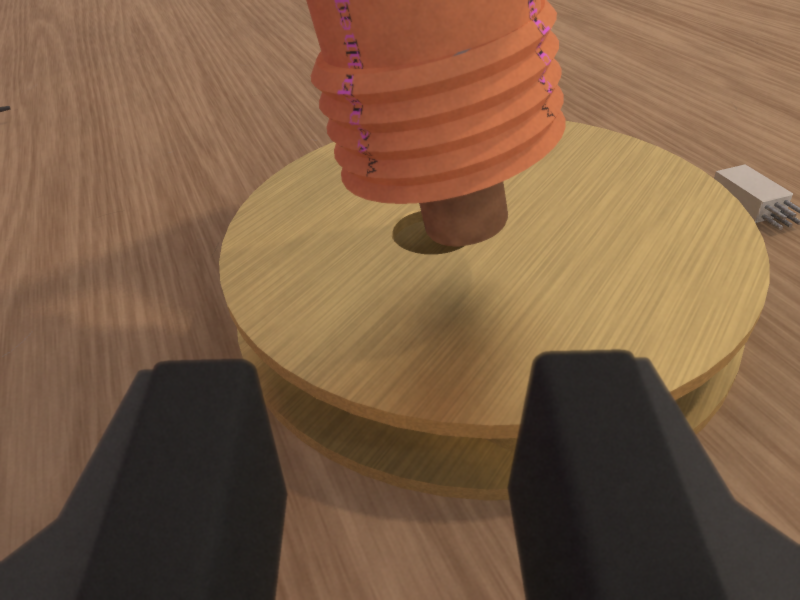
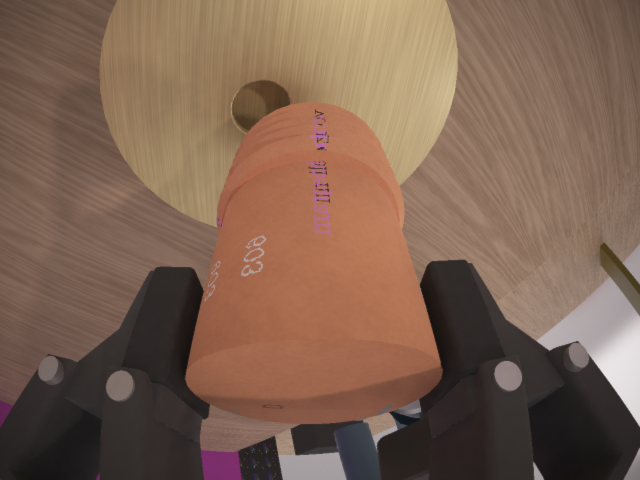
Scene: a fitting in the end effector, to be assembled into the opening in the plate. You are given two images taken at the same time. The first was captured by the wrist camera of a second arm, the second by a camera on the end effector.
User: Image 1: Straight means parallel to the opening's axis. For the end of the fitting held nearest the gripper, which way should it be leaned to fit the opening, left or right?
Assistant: right

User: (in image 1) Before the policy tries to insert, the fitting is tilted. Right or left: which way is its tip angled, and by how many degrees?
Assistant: Right, 10 degrees

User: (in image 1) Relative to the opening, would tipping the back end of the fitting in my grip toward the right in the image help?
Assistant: Yes

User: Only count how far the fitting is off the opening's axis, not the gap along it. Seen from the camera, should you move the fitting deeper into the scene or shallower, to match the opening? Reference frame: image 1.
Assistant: Deeper

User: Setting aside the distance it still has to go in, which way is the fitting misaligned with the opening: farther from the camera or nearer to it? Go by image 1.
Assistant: Nearer

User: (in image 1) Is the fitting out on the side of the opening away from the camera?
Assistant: No

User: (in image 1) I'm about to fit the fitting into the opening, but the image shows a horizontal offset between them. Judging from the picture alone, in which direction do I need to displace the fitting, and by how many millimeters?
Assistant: Left, 8.1 mm.

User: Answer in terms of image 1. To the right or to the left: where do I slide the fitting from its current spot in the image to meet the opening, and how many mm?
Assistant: To the left, 8.1 mm

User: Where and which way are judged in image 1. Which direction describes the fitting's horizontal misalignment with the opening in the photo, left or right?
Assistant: Right

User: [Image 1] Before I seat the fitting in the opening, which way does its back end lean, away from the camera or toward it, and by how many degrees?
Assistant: Away from the camera, by 3 degrees.

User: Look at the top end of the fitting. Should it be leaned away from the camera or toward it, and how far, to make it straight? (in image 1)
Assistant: Toward the camera, 3 degrees
